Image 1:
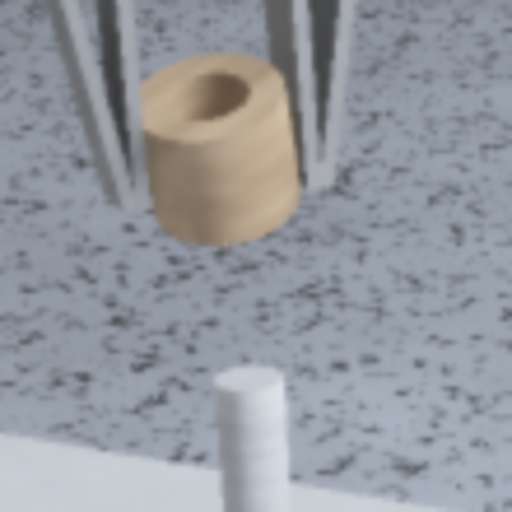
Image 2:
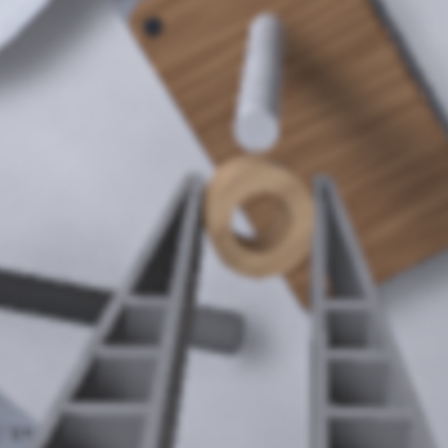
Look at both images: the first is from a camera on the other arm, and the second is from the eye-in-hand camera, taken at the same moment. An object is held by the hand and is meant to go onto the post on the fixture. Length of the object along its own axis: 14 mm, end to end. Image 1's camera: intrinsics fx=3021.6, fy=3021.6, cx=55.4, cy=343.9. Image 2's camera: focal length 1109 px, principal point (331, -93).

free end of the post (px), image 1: (249, 378)
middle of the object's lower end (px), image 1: (227, 202)
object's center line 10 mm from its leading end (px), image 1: (213, 126)
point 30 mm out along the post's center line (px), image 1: (232, 108)
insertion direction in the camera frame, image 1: [0.08, 0.94, 0.34]
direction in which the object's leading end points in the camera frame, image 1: [0.18, 0.77, 0.61]
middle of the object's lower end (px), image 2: (251, 206)
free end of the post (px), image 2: (256, 130)
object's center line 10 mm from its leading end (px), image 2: (259, 217)
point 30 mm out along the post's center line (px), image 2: (246, 212)
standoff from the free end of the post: 18 mm
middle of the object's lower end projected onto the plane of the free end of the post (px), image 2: (256, 157)
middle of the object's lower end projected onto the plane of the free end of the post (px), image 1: (237, 364)
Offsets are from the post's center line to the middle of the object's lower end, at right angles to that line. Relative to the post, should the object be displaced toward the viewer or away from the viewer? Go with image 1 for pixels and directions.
Toward the viewer
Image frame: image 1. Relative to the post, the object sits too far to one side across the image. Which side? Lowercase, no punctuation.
left
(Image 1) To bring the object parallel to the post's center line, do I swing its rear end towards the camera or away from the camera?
away
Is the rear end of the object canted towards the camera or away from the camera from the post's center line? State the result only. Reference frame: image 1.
towards
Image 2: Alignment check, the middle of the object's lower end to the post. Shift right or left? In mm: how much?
left, 1 mm
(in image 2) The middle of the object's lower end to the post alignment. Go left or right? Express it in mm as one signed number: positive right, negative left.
-1
